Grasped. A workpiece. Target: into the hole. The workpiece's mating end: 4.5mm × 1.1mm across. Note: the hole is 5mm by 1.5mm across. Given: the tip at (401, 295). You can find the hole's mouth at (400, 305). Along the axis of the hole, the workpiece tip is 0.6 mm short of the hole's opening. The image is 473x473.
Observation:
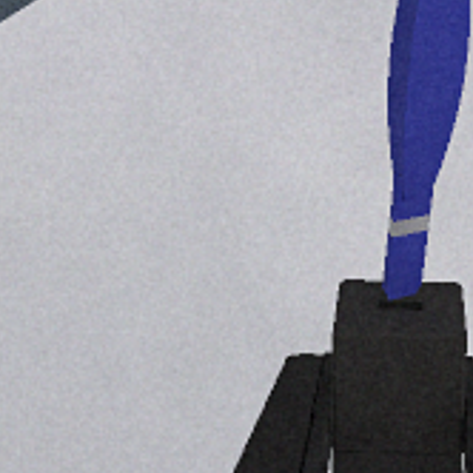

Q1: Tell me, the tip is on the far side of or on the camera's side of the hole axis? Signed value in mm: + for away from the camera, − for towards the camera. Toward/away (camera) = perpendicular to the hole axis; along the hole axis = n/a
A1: 1
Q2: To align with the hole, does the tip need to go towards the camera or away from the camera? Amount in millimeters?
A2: towards, 1 mm
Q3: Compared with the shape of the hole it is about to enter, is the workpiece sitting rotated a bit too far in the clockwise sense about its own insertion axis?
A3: No
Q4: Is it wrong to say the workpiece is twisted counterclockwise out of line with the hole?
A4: No
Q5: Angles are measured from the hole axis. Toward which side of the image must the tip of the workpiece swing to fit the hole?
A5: Right
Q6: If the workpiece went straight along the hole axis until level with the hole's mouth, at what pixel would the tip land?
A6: (400, 299)
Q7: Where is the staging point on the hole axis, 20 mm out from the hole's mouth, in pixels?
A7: (403, 135)
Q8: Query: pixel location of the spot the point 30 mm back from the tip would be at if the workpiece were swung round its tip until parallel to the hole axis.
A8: (406, 38)
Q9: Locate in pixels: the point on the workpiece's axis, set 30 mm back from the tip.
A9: (429, 50)
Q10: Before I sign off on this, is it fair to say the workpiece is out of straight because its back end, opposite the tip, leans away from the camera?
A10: No
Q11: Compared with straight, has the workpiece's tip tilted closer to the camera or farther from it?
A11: Farther from the camera.
